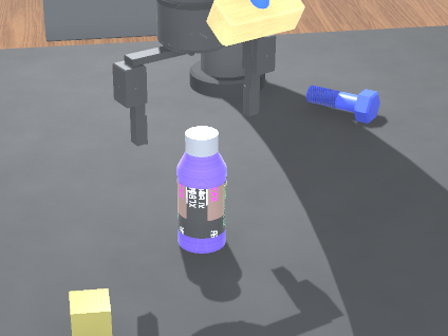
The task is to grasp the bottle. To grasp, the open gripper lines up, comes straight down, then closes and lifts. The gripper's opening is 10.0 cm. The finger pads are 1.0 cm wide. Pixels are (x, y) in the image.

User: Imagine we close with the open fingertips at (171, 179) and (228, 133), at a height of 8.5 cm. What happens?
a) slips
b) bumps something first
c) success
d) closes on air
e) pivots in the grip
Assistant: c
